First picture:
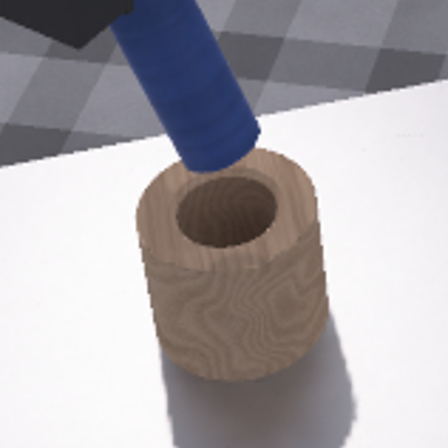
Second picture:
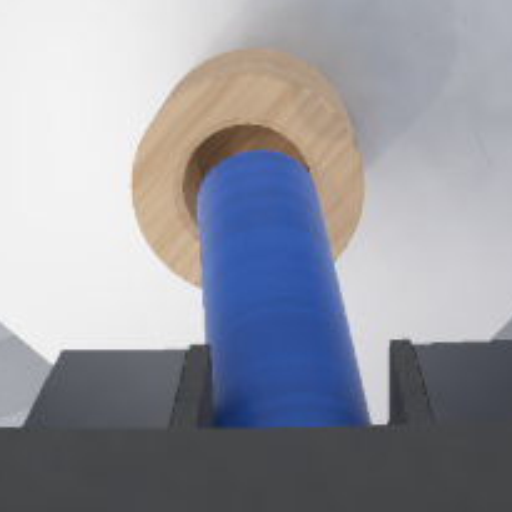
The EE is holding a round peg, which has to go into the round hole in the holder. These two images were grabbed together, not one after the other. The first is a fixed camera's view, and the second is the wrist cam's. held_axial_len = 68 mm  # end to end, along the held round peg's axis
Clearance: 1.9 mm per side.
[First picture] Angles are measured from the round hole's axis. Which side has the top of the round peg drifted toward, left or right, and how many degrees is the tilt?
Left, 16°

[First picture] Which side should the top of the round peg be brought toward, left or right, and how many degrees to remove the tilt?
Right, 16°

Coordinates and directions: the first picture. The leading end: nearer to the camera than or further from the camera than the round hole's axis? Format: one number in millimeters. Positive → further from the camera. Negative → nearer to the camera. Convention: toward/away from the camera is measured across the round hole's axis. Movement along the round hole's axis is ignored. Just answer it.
-3.9

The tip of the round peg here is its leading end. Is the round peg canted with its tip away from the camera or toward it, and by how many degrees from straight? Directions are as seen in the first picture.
Tip toward the camera, 8°

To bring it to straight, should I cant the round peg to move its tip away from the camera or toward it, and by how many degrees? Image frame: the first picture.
Tip away from the camera, 8°
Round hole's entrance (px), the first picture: (226, 206)
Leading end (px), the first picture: (221, 144)
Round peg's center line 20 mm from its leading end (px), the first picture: (177, 61)
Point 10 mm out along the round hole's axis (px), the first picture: (220, 167)
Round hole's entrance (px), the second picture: (246, 190)
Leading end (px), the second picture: (257, 203)
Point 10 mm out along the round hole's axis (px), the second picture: (244, 208)
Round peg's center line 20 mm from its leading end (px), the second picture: (271, 296)
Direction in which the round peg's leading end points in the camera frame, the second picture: [-0.04, -0.51, 0.86]
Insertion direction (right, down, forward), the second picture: [0.08, -0.24, 0.97]
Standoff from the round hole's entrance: 19.4 mm
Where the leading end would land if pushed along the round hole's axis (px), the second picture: (261, 168)
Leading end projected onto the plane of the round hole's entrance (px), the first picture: (232, 219)

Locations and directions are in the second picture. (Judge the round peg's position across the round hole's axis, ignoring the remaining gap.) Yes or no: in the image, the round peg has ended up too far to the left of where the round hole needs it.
No

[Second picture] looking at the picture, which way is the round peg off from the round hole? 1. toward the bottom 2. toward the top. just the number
2

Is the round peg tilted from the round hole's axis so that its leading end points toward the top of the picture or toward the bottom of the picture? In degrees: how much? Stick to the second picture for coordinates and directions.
Up, 17°
